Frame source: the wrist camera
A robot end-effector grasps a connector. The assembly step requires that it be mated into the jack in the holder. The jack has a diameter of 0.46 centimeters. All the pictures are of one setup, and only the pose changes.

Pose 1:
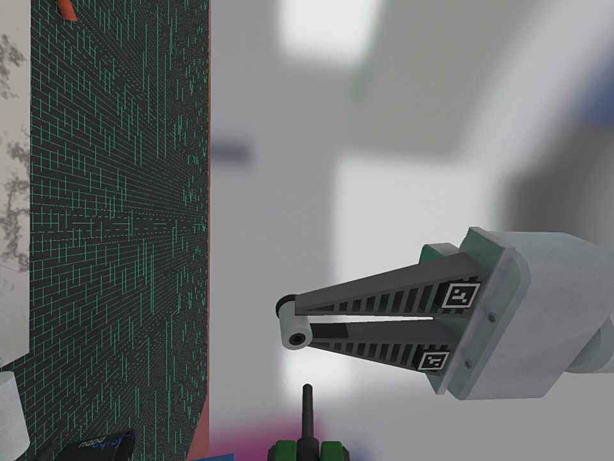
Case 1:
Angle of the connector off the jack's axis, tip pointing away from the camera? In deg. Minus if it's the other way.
4

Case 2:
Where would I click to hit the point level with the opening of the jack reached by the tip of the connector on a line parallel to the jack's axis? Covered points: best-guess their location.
(297, 332)

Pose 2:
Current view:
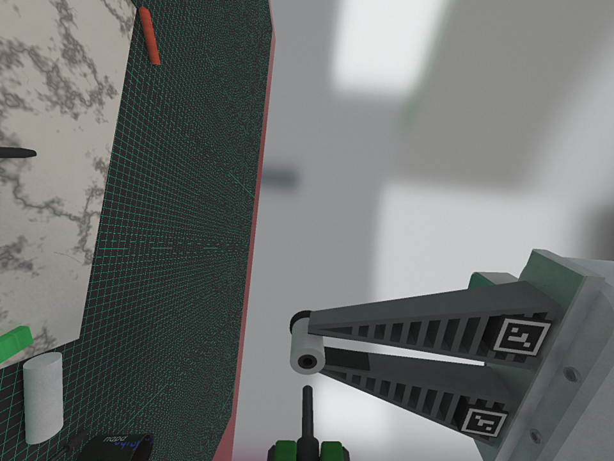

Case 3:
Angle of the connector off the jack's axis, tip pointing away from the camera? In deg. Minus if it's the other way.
0

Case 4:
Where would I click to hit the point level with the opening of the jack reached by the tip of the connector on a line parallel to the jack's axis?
(307, 361)

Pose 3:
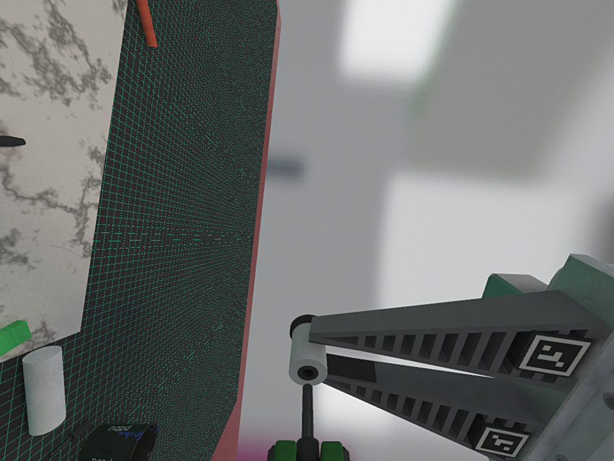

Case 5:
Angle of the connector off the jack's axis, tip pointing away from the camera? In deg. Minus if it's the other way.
-1

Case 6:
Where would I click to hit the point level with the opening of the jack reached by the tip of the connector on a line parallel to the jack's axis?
(307, 376)
